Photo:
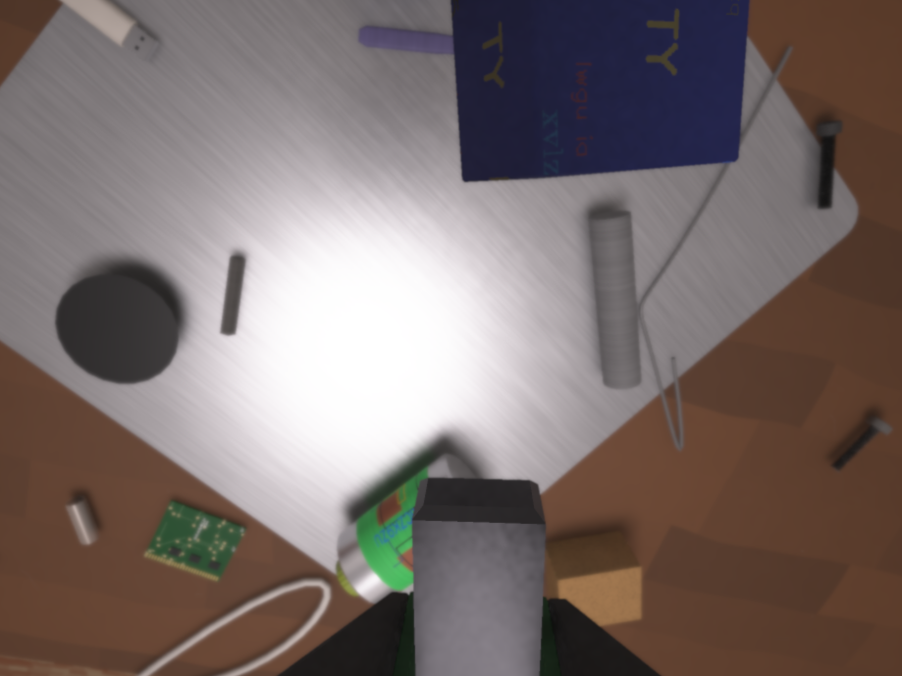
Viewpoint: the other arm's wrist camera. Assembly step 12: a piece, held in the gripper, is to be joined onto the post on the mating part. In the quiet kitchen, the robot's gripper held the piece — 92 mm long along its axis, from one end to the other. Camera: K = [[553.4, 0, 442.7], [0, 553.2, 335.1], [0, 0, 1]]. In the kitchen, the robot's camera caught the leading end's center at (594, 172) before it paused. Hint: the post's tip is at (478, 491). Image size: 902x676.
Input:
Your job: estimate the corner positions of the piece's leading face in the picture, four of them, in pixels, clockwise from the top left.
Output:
(458, 182), (630, 168), (744, 161), (540, 178)

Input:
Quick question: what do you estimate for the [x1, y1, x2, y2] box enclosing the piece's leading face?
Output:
[458, 161, 744, 182]

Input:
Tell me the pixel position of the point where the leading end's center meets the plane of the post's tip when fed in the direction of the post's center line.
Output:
(572, 545)

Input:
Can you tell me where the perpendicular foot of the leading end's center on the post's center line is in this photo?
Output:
(481, 176)

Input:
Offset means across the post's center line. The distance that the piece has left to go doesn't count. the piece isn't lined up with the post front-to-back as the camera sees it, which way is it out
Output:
forward, toward the camera

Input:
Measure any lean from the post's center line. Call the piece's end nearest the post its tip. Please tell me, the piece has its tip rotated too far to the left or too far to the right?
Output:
Too far to the right.

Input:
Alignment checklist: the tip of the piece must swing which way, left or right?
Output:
left

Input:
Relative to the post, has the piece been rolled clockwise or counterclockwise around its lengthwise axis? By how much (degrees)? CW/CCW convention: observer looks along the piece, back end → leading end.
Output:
counterclockwise, 28 degrees

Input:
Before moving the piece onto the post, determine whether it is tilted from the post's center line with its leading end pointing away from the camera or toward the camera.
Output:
away

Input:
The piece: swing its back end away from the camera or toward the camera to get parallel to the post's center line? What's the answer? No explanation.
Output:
away

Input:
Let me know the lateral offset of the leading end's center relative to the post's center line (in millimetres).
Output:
17.3 mm
